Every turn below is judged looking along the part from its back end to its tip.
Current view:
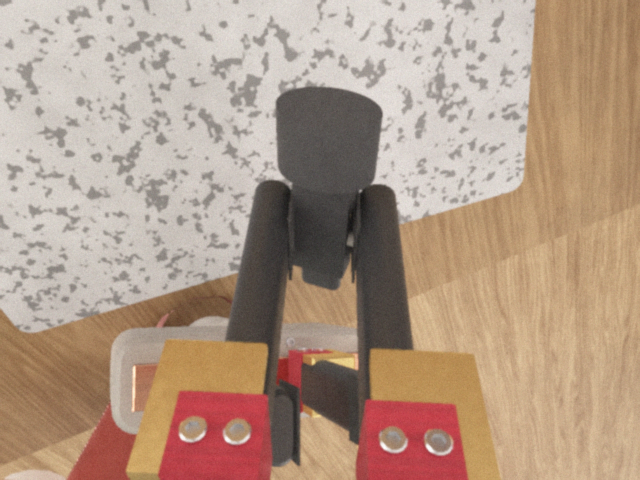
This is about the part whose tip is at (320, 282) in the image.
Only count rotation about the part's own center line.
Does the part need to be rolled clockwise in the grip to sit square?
no

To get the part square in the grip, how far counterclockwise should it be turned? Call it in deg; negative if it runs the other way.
17
